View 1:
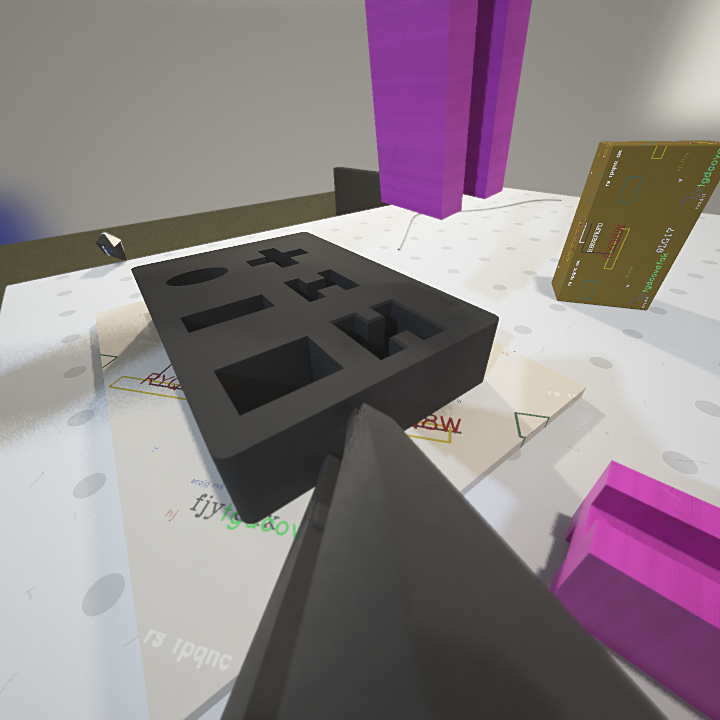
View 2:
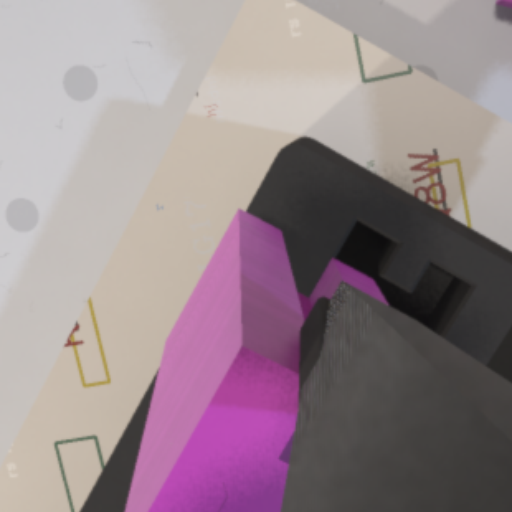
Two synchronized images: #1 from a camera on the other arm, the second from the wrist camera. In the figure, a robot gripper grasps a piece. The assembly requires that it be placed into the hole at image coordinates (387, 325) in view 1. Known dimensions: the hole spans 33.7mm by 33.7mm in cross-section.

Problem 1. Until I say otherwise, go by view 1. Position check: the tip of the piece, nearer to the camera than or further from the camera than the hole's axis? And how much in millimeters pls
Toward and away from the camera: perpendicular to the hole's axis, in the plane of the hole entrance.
19 mm further
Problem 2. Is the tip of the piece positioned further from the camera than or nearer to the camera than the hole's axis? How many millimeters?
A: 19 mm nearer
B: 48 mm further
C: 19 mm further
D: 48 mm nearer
C
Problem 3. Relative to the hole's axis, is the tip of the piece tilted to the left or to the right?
Right
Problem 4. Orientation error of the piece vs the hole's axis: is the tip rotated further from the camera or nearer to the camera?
Further
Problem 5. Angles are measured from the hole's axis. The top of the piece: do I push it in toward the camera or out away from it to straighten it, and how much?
Out away from the camera, 8.4 degrees
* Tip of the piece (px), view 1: [439, 196]
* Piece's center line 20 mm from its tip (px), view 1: [441, 133]
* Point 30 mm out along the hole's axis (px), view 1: [389, 254]
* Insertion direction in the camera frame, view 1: [0.03, 0.80, 0.60]
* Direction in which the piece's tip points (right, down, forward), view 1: [0.13, 0.71, 0.69]
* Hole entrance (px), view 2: [381, 308]
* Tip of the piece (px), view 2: [269, 309]
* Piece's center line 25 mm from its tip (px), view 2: [275, 351]
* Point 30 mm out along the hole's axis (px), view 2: [381, 342]
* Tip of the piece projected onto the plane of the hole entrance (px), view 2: [291, 264]
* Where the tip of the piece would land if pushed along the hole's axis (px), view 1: [427, 306]
